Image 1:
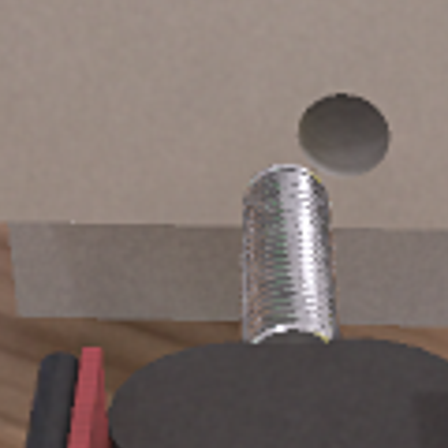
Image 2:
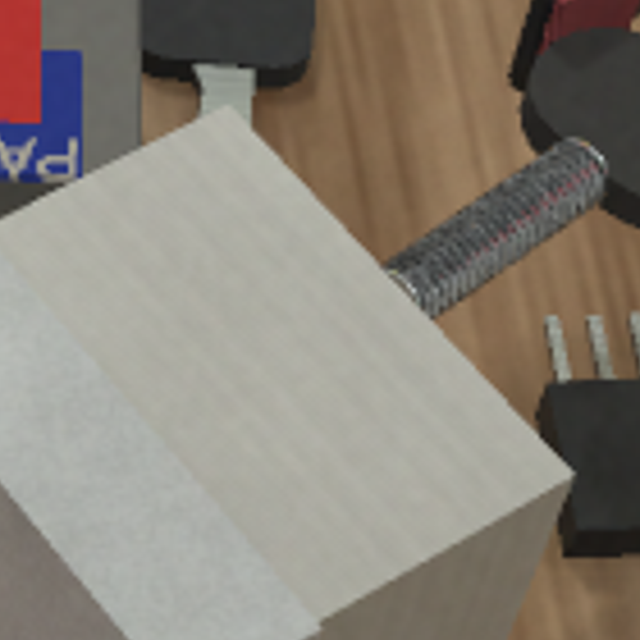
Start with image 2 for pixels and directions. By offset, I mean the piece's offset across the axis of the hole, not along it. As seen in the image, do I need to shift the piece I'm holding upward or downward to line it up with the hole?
upward
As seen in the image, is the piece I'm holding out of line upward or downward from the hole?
downward
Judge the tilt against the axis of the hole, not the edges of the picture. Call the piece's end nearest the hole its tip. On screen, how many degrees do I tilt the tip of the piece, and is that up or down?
6°, up
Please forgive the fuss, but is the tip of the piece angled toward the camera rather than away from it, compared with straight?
Yes
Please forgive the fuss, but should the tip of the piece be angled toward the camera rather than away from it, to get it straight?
No
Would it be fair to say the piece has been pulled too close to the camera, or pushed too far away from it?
pulled
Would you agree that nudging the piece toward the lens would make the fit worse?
Yes
